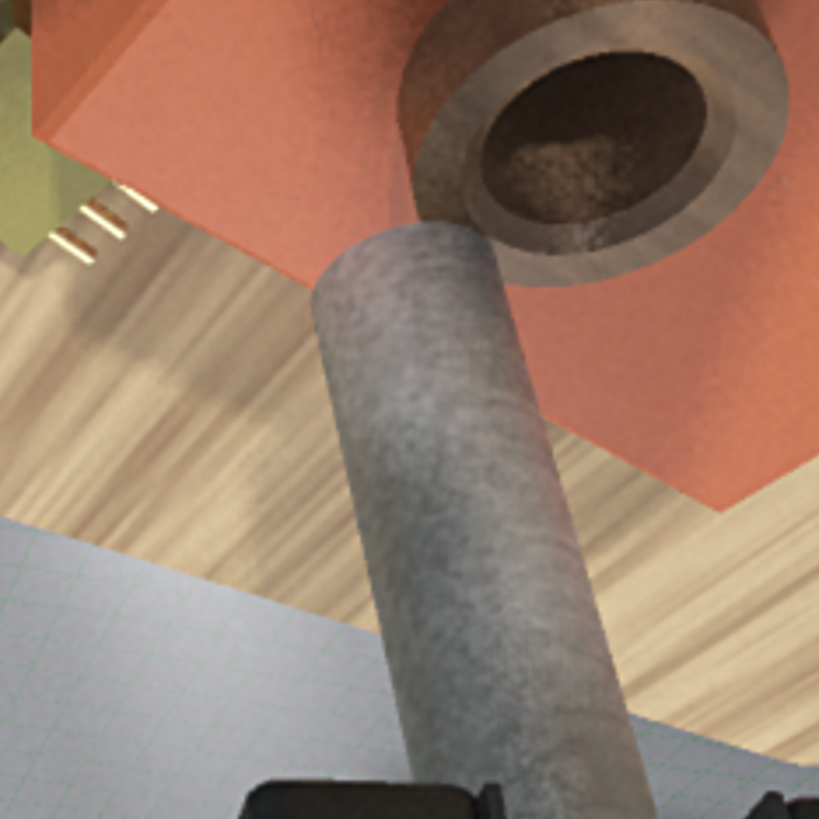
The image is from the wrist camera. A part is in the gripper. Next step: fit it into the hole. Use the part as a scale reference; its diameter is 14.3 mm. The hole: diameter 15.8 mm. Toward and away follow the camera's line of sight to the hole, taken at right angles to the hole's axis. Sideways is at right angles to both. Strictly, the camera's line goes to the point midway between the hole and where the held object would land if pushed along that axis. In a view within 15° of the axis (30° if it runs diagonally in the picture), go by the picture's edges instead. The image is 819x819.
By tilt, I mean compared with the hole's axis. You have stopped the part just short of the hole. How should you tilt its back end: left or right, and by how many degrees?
Left, 2.4°
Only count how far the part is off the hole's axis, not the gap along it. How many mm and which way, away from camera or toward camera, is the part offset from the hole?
4.9 mm away from the camera.
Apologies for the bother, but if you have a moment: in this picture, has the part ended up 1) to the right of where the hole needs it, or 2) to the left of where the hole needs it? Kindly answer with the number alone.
2
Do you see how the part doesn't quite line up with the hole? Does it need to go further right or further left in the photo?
It needs to go further right.
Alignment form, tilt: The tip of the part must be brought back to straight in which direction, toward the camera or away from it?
The tip must be brought back 6.9° away from the camera.
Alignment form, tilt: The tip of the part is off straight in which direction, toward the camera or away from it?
The tip is off straight by 6.9° toward the camera.
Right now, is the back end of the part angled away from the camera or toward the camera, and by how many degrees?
Away from the camera, 6.9 degrees
